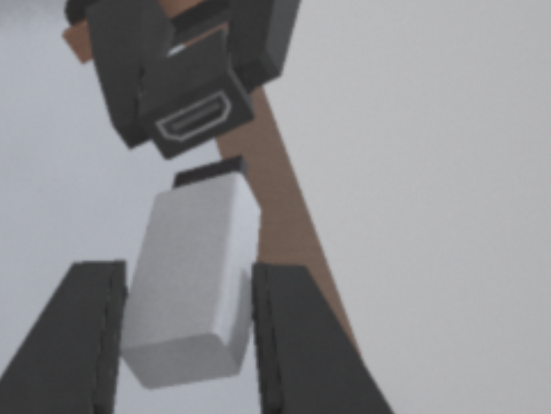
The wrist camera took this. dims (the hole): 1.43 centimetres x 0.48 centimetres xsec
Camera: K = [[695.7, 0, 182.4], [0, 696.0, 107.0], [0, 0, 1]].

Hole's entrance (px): (195, 118)
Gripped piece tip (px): (213, 171)
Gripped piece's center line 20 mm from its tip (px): (200, 245)
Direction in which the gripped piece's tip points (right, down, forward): [0.15, -0.54, 0.83]
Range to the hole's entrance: 14.6 cm
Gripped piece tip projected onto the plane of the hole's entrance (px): (211, 128)
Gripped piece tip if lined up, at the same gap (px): (196, 161)
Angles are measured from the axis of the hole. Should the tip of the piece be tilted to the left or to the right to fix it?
The tip should be tilted to the left.
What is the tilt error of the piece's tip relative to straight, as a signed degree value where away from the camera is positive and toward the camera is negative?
-4.0°
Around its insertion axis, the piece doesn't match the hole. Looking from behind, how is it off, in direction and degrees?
Clockwise by 5.3°
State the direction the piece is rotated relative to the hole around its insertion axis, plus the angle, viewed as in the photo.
clockwise, 5.3°
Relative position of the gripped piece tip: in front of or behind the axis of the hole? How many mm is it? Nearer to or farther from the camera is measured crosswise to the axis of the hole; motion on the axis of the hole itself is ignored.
2.5 mm behind
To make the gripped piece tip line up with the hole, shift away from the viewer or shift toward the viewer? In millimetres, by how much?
2.5 mm toward
